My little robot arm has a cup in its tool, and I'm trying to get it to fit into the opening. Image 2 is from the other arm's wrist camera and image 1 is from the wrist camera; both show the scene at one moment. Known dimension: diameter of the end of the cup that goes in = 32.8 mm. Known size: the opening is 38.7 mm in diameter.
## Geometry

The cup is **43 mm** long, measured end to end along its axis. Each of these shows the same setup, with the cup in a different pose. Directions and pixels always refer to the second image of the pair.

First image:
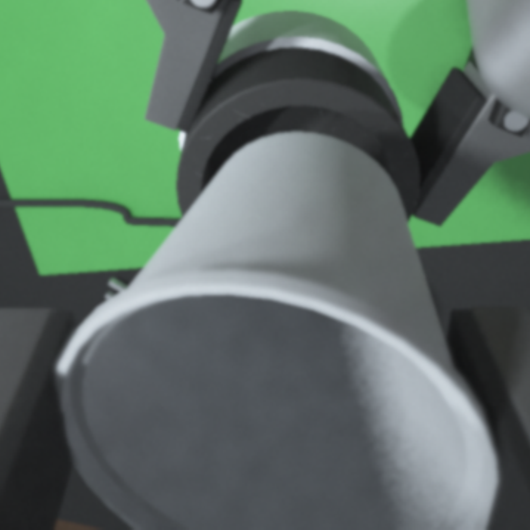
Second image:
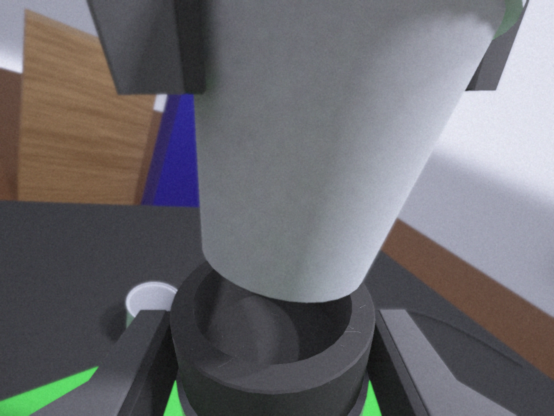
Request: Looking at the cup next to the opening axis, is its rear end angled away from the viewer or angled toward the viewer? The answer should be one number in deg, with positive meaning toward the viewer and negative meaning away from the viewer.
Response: -4
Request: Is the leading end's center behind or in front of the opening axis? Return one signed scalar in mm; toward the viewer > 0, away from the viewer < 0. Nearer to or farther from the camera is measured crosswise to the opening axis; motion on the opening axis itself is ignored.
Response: 5.4
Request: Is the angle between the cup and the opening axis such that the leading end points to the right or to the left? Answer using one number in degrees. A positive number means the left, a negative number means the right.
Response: 10
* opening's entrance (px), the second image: (272, 292)
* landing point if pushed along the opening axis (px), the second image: (282, 309)
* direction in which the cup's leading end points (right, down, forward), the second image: [-0.17, 0.92, 0.35]
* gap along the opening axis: 16.5 mm

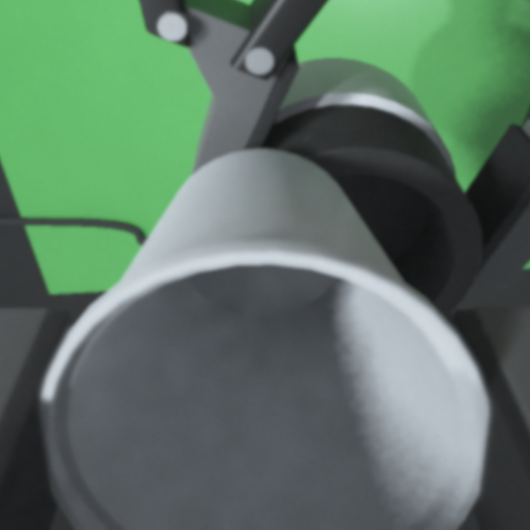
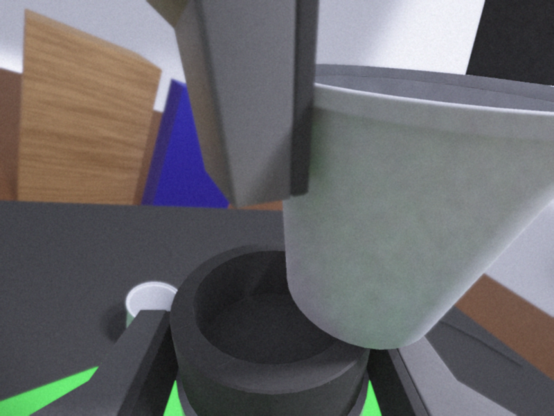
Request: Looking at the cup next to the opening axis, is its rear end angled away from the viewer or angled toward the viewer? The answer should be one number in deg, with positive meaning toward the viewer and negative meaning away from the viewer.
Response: 7
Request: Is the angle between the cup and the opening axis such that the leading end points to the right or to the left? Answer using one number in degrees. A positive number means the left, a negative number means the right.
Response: 5
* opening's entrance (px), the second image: (272, 292)
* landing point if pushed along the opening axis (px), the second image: (354, 300)
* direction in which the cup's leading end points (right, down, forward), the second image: [-0.06, 0.85, 0.53]
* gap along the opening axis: 5.4 mm
